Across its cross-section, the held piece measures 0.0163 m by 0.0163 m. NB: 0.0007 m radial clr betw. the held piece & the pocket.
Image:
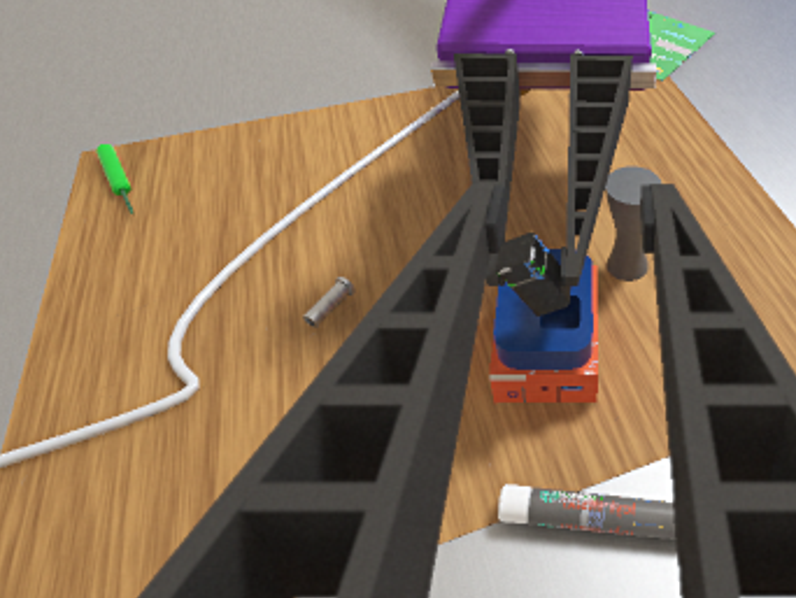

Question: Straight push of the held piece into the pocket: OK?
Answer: Not yet. Swing the held piece's tail end 28° to the right and 12° toward the viewer, pivoting on its tip. Shift the held piece 2.4 mm to the right and 6.0 mm away from the viewer. Then push it straight in.
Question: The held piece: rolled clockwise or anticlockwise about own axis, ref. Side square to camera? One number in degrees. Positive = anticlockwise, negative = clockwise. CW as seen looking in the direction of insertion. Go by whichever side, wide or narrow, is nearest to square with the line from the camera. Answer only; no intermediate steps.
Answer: -33
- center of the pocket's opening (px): (560, 311)
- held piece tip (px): (553, 296)
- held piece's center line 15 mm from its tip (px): (534, 274)
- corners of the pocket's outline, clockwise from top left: (540, 294), (580, 294), (580, 329), (539, 329)
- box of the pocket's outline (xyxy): [539, 294, 580, 329]
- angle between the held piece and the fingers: 80°
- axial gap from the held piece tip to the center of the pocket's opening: 21.8 mm
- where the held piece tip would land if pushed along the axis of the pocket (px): (555, 324)
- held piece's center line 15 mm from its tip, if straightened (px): (552, 276)
